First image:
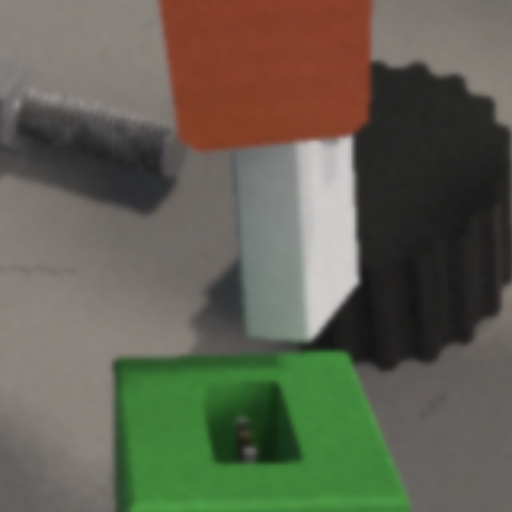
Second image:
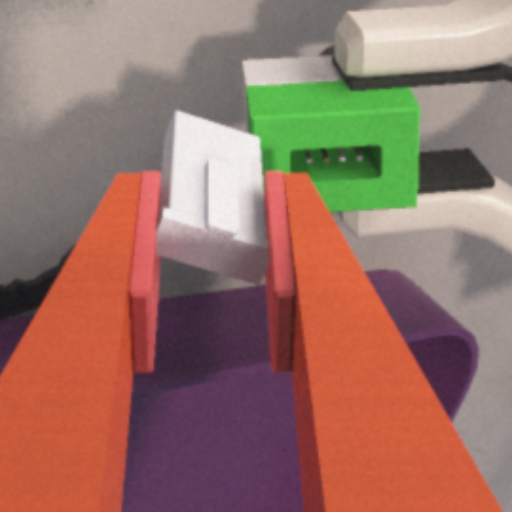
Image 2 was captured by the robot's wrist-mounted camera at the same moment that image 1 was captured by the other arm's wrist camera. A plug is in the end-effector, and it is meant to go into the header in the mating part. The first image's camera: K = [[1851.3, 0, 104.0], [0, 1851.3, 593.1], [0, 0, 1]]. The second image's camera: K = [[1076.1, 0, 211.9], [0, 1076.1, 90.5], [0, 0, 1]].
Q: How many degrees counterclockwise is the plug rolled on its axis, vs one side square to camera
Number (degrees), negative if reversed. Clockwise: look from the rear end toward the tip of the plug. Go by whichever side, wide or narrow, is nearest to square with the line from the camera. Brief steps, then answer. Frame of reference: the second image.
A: Across its tip, its midline runs from [169, 123] to [254, 150]
Square to the camera, that would run from [167, 137] to [257, 137]
So it's rolled about 21° clockwise
=> -21
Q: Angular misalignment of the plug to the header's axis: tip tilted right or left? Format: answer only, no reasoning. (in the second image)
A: Right
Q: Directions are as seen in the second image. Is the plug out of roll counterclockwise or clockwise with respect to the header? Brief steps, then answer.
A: Across its tip, its midline runs from [169, 123] to [254, 150]
Matched to the header, that would run from [167, 139] to [257, 135]
So it's rolled about 23° clockwise
=> Clockwise
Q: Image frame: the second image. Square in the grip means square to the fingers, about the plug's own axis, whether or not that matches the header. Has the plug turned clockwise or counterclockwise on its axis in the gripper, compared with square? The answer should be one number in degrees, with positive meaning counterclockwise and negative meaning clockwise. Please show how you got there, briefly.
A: Across its tip, its midline runs from [169, 123] to [254, 150]
Square in the fingers, that would run from [167, 137] to [257, 137]
So it's rolled about 21° clockwise
=> -21
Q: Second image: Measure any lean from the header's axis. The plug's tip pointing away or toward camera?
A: toward
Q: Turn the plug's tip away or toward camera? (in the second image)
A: away
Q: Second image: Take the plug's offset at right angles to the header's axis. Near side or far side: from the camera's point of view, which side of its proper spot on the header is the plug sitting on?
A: Near side
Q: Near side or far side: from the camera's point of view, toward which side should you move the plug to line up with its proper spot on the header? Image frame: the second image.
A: Far side
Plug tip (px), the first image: [303, 312]
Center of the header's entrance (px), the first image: [248, 420]
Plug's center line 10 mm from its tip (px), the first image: [295, 175]
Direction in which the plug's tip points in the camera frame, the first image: [0.10, 0.89, 0.45]
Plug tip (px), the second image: [212, 137]
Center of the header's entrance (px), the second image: [336, 164]
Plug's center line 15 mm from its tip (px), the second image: [212, 194]
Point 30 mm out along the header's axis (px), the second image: [368, 274]
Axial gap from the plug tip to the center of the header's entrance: 0.8 mm
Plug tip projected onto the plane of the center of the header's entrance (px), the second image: [211, 134]
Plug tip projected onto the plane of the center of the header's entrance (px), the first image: [302, 322]
